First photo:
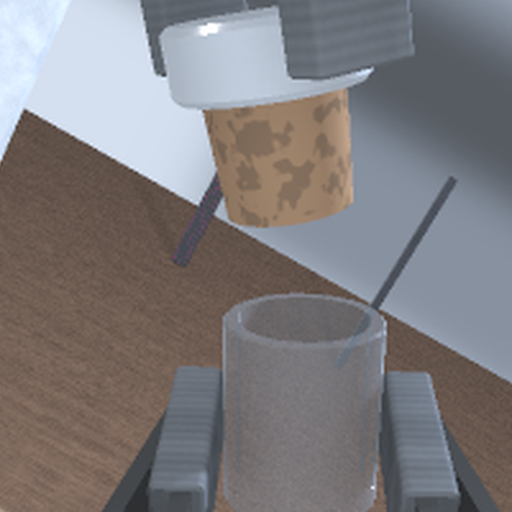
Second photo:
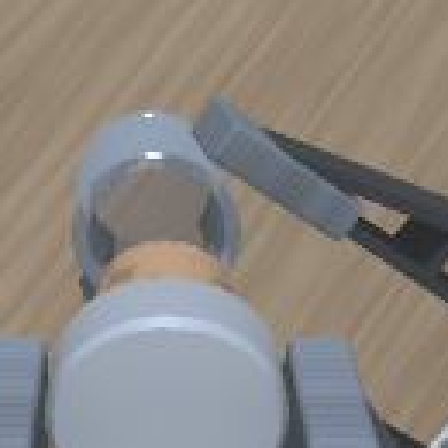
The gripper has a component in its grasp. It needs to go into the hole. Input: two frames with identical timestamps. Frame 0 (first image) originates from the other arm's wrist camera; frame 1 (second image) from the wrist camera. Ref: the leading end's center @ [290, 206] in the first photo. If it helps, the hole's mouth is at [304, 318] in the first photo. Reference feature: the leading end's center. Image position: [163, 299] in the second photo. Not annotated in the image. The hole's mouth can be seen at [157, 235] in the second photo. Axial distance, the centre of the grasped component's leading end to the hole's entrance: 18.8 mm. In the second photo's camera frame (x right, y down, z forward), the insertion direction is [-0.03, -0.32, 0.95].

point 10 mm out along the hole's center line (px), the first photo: [306, 259]
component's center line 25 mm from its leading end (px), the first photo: [265, 37]
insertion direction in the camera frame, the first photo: [-0.02, 0.95, 0.32]
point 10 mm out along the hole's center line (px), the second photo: [160, 256]
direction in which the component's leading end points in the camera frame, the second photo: [0.01, -0.48, 0.88]
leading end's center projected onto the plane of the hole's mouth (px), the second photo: [156, 255]
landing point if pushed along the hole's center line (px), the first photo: [287, 321]

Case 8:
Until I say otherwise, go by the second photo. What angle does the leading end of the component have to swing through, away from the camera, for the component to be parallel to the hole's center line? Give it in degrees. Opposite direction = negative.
9.5

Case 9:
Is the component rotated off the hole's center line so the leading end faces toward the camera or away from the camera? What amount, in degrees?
toward, 9.5°

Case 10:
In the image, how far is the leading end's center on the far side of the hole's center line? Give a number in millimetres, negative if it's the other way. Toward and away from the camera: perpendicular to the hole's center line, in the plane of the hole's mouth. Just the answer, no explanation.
3.3

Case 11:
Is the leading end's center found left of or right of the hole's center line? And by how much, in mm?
left, 0.5 mm
